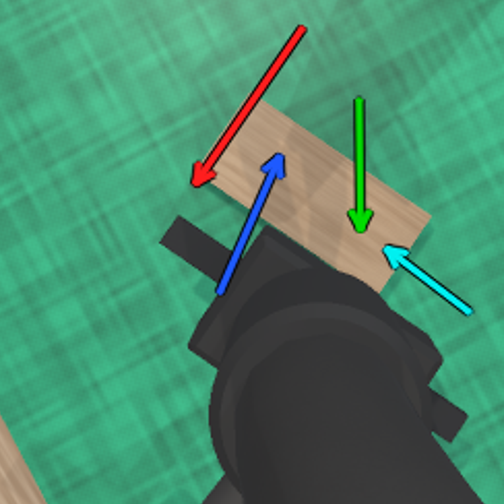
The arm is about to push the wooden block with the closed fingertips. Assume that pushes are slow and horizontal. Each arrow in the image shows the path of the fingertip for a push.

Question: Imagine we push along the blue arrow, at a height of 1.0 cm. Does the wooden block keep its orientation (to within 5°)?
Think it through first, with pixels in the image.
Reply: The push goes from (220, 291) to (279, 157).
In the image, it goes mostly up.
The center of mass is at (312, 192).
The push's line passes left of the center of mass.
Pushing up, left of the center of mass, turns it clockwise.
Answer: No.
